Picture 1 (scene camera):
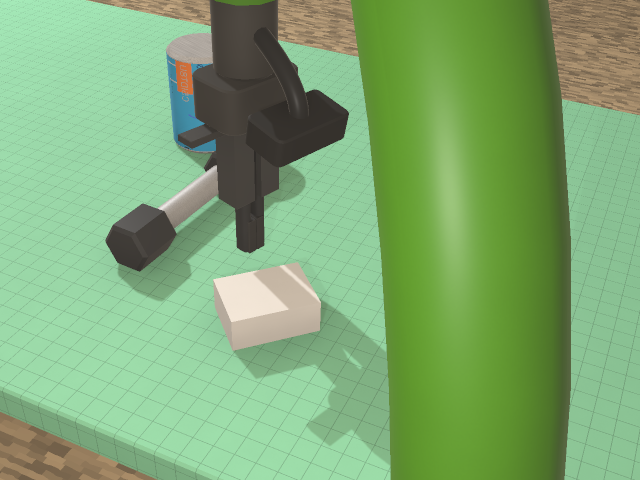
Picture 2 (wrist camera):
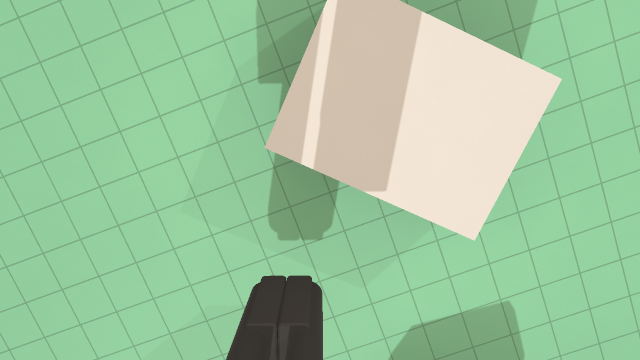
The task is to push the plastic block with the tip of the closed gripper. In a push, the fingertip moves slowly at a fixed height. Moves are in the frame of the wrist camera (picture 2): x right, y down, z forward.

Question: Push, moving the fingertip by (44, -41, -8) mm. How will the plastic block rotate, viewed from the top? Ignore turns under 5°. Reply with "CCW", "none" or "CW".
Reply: CCW

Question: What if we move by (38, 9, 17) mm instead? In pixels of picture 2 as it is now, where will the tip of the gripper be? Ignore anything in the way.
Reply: (388, 308)

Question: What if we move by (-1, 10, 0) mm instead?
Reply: (283, 326)

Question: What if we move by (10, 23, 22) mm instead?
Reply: (317, 339)

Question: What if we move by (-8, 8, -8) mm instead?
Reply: (260, 328)
